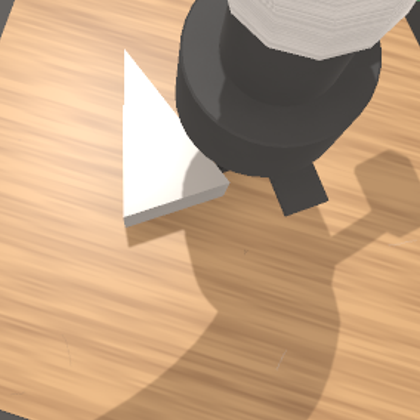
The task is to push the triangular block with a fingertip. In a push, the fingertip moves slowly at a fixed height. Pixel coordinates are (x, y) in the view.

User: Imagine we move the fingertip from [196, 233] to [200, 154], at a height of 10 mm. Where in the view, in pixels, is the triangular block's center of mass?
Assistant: [158, 155]

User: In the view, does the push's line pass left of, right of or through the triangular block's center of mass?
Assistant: Right of it

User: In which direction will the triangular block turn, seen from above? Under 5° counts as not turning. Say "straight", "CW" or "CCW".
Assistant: CCW
